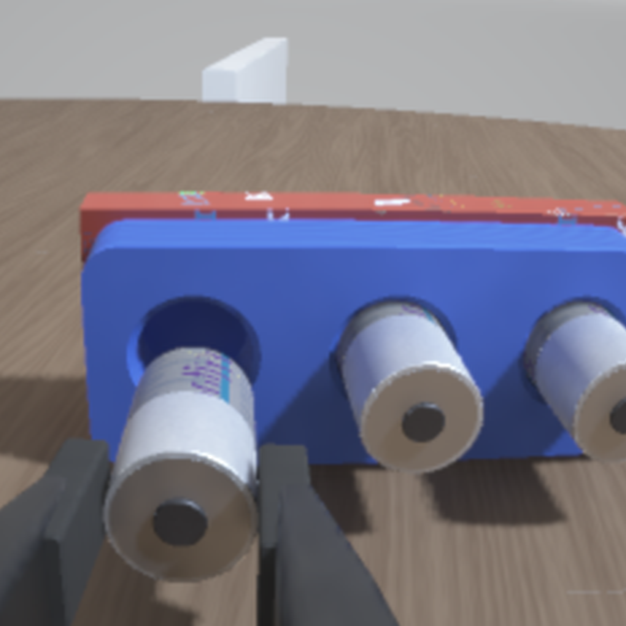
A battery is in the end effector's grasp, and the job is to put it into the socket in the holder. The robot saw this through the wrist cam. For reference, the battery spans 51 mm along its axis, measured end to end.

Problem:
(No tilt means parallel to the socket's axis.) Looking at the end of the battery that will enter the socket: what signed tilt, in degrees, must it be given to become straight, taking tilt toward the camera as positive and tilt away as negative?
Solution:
5°
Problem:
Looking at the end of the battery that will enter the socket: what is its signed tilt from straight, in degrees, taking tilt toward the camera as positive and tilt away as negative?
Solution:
-5°
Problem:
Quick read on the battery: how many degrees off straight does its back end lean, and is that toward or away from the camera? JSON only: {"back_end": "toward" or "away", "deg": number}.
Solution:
{"back_end": "toward", "deg": 5}
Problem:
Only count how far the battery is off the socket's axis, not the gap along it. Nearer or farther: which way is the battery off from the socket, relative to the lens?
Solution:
Farther
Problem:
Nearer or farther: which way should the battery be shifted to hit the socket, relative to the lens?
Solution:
Nearer
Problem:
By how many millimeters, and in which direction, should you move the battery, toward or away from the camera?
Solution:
4.4 mm toward the camera
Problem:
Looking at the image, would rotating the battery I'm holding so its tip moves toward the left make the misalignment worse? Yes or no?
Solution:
No
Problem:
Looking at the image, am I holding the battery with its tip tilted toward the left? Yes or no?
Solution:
No
